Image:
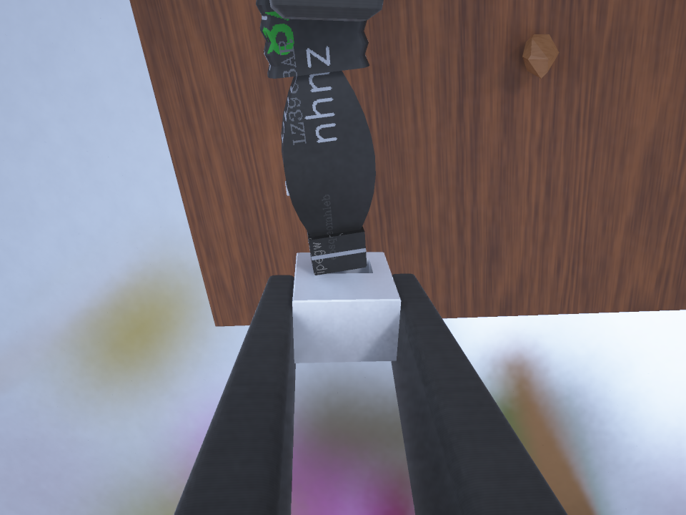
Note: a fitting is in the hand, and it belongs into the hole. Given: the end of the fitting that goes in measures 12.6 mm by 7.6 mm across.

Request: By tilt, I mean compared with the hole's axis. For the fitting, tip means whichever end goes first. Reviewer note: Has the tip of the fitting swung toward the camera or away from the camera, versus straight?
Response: The tip has swung 11° away from the camera.
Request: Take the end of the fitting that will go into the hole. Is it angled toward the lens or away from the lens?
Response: Away from the lens
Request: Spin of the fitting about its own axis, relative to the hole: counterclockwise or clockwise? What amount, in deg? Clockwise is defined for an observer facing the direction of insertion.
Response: counterclockwise, 6°
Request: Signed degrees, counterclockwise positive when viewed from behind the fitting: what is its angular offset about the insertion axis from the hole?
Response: +6
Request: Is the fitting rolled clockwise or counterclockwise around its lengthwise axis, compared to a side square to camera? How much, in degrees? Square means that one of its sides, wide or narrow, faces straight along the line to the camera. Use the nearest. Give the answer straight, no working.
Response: counterclockwise, 6°
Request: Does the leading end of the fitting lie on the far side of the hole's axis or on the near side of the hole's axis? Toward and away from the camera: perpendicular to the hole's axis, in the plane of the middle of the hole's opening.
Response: near side
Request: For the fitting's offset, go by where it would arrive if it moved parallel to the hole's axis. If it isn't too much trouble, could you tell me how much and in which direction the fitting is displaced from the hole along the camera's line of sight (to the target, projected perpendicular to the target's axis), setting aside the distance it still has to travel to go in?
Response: 1 mm toward the camera
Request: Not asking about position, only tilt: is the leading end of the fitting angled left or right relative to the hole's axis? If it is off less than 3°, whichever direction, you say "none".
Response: right
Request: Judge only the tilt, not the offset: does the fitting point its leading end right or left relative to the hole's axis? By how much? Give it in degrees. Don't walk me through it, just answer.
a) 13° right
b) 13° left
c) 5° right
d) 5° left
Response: c
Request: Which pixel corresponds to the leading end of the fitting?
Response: (338, 262)
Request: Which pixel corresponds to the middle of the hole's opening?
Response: (344, 265)
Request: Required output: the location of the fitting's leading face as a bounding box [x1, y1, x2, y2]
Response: [312, 250, 365, 275]
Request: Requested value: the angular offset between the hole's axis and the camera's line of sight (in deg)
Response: 65°
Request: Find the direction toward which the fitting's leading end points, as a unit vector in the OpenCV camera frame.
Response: [0.08, 0.82, 0.57]
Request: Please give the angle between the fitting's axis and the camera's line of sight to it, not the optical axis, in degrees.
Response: 55°
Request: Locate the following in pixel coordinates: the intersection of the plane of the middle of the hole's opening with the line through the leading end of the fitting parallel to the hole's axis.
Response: (338, 268)
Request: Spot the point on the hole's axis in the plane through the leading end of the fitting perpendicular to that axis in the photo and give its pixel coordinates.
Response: (344, 260)
